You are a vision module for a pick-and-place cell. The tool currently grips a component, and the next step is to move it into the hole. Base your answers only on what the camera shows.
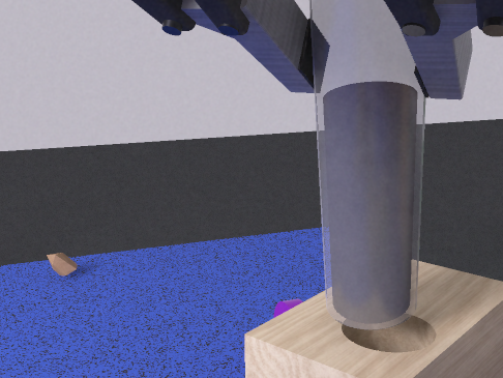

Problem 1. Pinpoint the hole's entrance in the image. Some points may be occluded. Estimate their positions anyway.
(388,329)
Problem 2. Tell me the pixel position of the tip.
(371,305)
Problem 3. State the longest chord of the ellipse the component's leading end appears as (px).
81
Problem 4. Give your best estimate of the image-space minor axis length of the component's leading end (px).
46
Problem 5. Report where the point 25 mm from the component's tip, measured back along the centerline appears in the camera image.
(370,237)
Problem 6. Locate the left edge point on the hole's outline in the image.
(341,325)
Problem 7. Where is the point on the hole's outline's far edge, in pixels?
(389,310)
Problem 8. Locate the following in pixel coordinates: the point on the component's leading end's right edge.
(412,306)
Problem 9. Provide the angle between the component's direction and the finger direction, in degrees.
51
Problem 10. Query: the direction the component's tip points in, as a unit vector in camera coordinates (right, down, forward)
[0.10, 0.82, 0.56]
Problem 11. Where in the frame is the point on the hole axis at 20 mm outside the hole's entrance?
(393,272)
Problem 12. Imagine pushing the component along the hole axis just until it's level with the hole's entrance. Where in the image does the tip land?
(369,327)
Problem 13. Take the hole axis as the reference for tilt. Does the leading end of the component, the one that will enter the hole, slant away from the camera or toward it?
away
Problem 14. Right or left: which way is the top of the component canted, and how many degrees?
Left, 4 degrees
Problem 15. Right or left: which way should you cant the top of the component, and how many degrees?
Right, 4 degrees
